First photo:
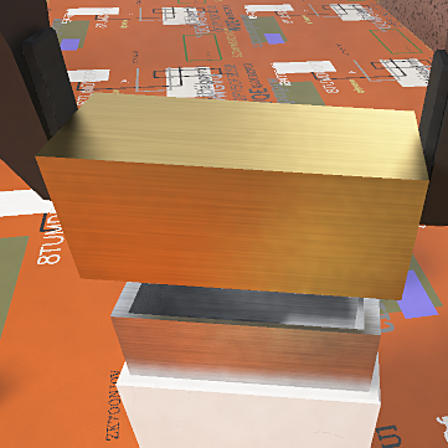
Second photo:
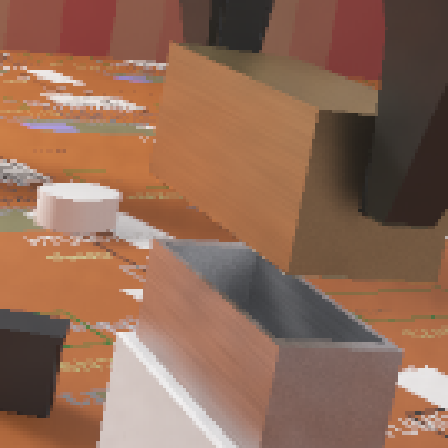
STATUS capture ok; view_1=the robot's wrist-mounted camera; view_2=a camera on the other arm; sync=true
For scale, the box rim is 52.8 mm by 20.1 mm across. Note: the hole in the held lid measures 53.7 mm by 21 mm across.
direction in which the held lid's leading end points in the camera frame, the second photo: [-0.17, 0.97, 0.17]
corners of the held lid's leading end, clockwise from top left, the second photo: (148, 173), (272, 184), (436, 285), (286, 276)
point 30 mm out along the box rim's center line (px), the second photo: (300, 104)
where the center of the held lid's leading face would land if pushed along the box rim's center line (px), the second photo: (266, 288)
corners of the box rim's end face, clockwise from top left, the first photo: (140, 253), (377, 269), (381, 335), (110, 316)
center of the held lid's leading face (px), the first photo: (249, 249)
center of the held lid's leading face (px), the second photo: (278, 223)
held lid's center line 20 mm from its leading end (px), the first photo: (243, 150)
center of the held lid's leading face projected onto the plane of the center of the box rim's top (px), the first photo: (251, 291)
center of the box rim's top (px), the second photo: (266, 288)
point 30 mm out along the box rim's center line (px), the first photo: (244, 154)

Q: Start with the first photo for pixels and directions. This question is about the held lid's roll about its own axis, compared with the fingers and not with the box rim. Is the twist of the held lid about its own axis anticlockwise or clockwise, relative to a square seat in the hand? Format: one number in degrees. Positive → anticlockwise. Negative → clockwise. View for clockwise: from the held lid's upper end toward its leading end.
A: 0
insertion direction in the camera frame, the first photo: [-0.03, 0.70, 0.72]

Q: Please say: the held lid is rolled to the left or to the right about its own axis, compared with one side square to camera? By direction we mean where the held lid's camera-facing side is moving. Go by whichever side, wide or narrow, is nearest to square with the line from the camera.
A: left
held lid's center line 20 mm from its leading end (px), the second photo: (301, 99)
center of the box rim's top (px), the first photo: (251, 291)
